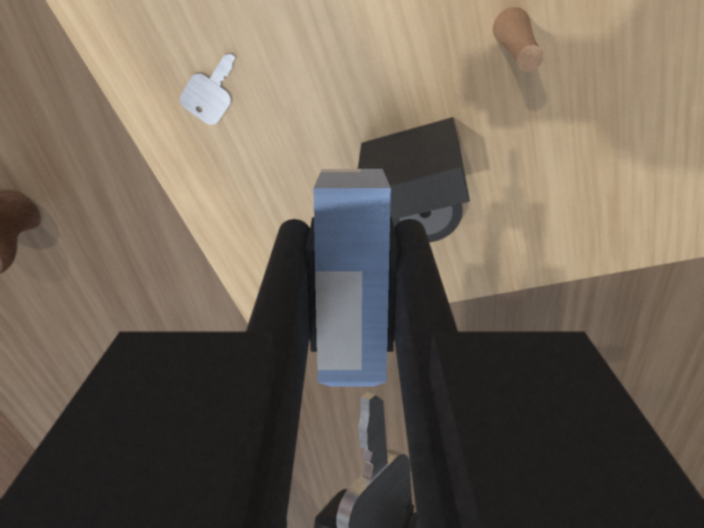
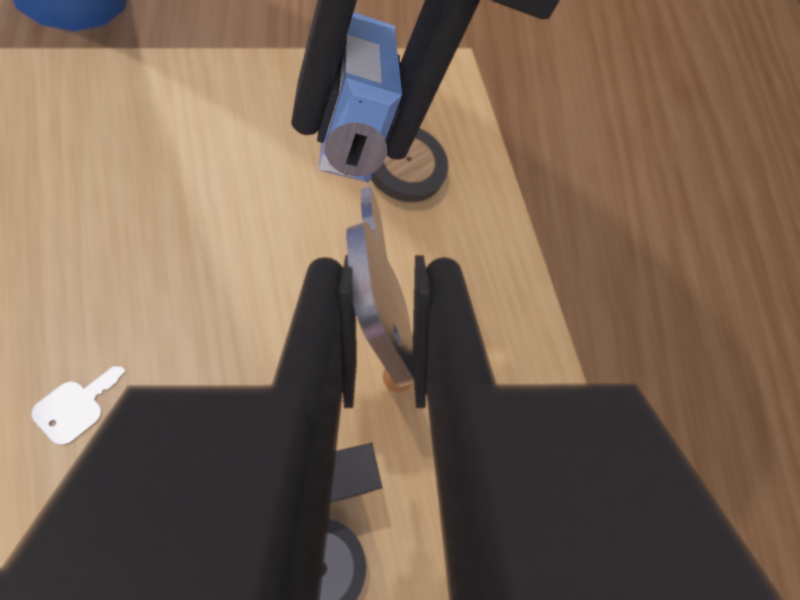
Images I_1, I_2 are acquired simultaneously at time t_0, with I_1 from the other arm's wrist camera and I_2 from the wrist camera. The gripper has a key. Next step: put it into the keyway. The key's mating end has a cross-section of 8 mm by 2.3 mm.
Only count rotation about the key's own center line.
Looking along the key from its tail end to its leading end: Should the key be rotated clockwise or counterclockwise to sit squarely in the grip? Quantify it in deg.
Clockwise, 20 degrees
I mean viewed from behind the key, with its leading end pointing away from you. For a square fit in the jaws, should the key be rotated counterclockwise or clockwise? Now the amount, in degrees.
Clockwise, 20 degrees
